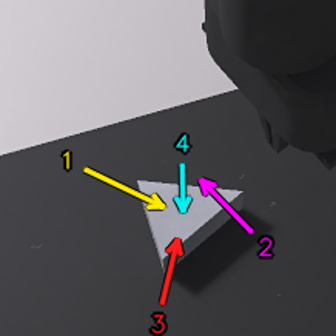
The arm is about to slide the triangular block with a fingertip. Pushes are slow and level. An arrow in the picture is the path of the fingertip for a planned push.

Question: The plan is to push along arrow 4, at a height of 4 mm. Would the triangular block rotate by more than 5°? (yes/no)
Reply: no
